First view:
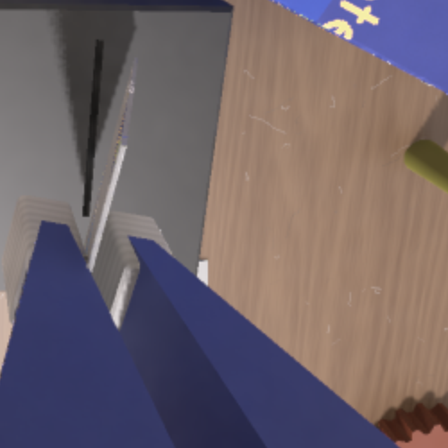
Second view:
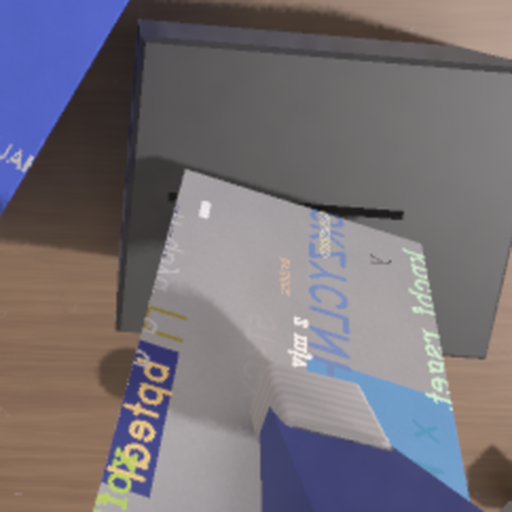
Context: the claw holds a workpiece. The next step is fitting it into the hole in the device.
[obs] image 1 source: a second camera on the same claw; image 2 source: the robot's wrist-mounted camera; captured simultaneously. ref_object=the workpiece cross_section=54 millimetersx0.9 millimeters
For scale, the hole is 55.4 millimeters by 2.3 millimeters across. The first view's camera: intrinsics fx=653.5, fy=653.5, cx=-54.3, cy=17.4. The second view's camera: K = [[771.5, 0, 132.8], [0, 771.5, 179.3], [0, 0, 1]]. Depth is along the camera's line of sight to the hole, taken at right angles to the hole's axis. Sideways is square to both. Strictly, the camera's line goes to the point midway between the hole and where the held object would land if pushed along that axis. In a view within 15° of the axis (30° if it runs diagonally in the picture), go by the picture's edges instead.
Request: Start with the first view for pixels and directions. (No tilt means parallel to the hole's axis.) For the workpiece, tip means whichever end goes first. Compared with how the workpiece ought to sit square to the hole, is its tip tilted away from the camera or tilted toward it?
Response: Away from the camera

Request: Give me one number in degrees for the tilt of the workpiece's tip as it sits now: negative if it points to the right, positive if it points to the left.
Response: -11°

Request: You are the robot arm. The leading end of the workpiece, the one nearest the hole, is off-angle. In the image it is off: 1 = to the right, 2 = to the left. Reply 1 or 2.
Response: 1

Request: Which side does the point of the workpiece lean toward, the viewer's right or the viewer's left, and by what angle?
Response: The viewer's right, 11°

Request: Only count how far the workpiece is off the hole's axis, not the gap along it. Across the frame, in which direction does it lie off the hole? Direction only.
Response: right

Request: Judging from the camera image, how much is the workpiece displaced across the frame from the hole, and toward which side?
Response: 2 mm toward the right

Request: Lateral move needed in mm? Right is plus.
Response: -2 mm

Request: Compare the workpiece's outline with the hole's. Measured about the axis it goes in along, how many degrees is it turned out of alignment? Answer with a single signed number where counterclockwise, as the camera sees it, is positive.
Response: -11 degrees

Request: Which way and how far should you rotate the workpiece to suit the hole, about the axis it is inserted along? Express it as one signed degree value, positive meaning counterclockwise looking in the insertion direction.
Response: +11°

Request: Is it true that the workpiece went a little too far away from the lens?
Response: Yes

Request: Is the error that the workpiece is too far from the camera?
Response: Yes
